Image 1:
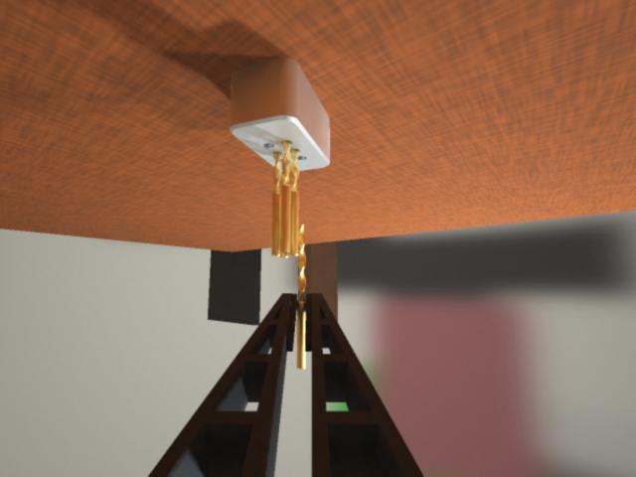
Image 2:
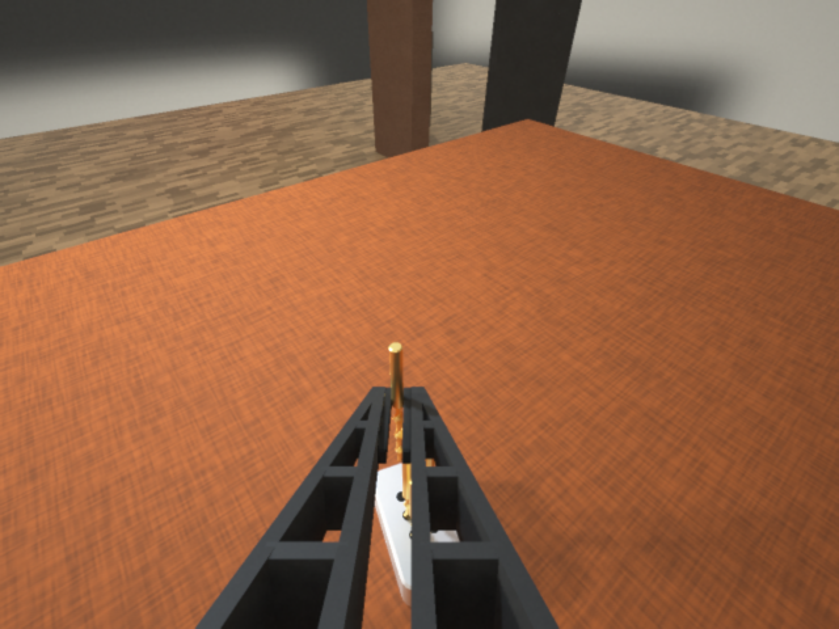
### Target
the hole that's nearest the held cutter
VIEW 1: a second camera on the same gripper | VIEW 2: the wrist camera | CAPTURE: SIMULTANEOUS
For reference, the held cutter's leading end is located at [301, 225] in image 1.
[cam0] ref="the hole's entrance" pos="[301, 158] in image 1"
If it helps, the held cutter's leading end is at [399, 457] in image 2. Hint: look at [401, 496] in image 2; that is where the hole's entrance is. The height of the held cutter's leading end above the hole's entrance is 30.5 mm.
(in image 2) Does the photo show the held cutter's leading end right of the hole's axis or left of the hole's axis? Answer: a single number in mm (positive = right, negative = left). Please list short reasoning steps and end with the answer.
Leading end at [399, 457], hole at [401, 496]
Gap along the axis ≈ 30.5 mm
Pushed straight in, it lands at [401, 494]
Its miss has a component of 0.3 px left
Scale that way ≈ 2.37 px/mm
Offset = 0.3 / 2.37 = 0.1 mm
Answer: -0.1
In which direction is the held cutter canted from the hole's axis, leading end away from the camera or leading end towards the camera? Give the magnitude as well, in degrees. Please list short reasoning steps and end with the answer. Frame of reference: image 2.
If it were straight, the held cutter would be seen about 29° from end-on
It's seen about 29° from end-on
Its back end leans 29 - 29 = 0°
Answer: 0°
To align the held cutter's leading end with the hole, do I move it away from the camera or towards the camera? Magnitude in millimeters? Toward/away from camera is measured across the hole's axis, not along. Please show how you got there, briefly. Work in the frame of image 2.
Image 2: leading end at [399, 457], hole at [401, 496]
Image 1: leading end at [301, 225], hole at [301, 158]
Let g be the gap along the axis, d the offset away from image 2's camera, and s the offset to the right in image 2
s ≈ -0.1 mm
In image 2 it looks 13.4 mm out along the axis: 0.42 g + 0.91 d = 13.4
In image 1 it looks 28.3 mm out along the axis: 0.92 g + 0.39 d + 0.03 s = 28.3
Solving: g = 30.5 mm, d = 0.7 mm
Answer: 0.7 mm towards
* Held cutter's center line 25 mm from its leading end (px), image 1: [301, 283]
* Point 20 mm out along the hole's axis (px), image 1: [301, 201]
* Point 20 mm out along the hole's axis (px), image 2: [400, 473]
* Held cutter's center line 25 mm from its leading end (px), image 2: [398, 418]
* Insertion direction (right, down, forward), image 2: [0.00, 0.75, 0.66]
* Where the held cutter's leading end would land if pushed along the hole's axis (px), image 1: [302, 158]
